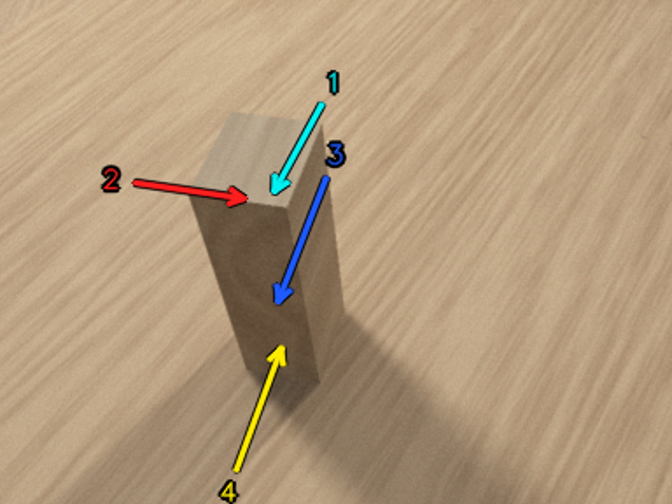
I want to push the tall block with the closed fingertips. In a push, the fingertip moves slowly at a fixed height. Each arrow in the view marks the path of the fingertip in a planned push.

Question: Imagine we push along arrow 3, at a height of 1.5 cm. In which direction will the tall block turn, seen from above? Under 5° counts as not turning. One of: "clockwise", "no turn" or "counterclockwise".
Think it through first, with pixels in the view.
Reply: The push goes from (326, 178) to (278, 301).
In the view, it goes mostly down.
The center of mass is at (279, 260). Projected to the push's height, it's at (290, 308).
The push's line passes left of the center of mass.
Pushing down, left of the center of mass, turns it counterclockwise.
Answer: counterclockwise
